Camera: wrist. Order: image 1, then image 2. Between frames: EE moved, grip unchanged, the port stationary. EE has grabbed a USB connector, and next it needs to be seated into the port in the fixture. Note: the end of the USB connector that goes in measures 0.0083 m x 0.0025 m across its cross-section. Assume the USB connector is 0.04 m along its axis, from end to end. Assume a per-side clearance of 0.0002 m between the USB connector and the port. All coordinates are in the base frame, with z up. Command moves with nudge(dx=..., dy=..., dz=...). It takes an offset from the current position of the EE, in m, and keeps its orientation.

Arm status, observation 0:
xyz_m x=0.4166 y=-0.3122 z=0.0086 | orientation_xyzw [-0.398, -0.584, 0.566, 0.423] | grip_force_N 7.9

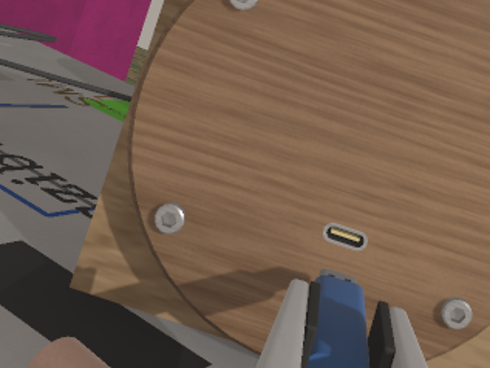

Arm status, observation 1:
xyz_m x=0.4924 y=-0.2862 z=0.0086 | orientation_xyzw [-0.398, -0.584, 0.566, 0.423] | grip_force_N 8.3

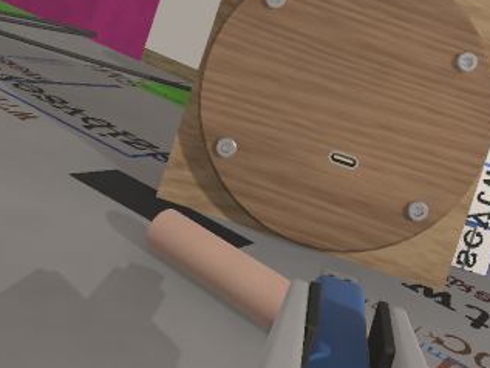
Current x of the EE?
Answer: 0.4924
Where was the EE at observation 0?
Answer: x=0.4166 y=-0.3122 z=0.0086
